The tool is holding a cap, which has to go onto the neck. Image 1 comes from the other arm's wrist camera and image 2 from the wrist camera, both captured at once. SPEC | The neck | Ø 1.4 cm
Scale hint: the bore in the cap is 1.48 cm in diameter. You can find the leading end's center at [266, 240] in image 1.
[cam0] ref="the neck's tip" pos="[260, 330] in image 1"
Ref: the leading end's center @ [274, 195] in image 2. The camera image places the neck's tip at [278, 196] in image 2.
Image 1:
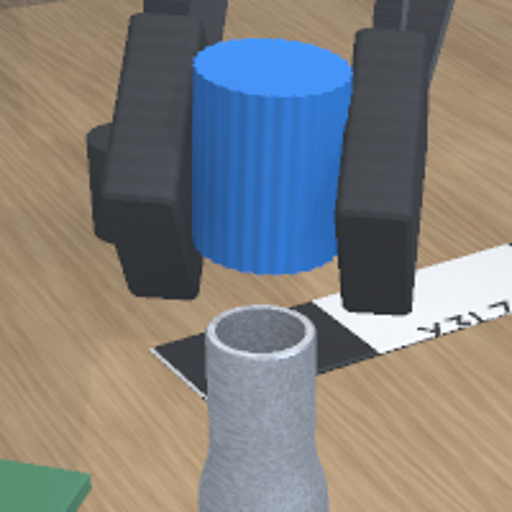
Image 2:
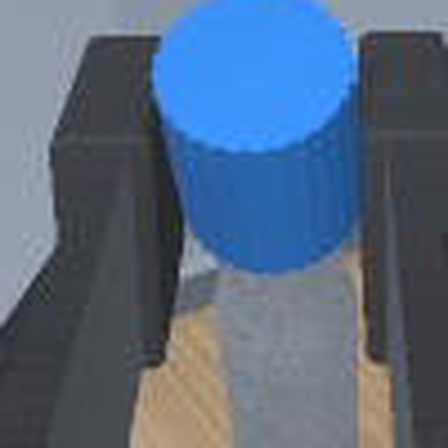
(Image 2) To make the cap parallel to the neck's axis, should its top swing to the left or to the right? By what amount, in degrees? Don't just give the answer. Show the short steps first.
Leading end at [274, 195]
20 mm back along its center line: [255, 81]
If it were straight, that would be at [265, 80]
The difference has a component of 9.8 px to the left
At about 10.89 px/mm, that's 9.8 / 10.89 = 0.9 mm
Its top leans asin(0.9 / 20) = 3° that way, so its leading end points to the right
Final answer: 3° right
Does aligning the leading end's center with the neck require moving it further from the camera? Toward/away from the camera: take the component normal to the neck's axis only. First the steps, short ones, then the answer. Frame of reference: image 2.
Image 2: leading end at [274, 195], neck at [278, 196]
Image 1: leading end at [266, 240], neck at [260, 330]
Let g be the gap along the axis, d the offset away from image 2's camera, and s the offset to the right in image 2
s ≈ -0.4 mm
In image 2 it looks 0.1 mm out along the axis: 0.53 g + 0.85 d = 0.1
In image 1 it looks 11.1 mm out along the axis: 0.87 g - 0.49 d + 0.04 s = 11.1
Solving: g = 9.5 mm, d = -5.8 mm
Final answer: Yes
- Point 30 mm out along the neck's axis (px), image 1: [257, 99]
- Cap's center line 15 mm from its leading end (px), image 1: [271, 125]
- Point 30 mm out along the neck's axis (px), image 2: [266, 28]
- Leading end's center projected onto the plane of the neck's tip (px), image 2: [277, 242]
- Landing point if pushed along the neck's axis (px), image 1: [267, 308]
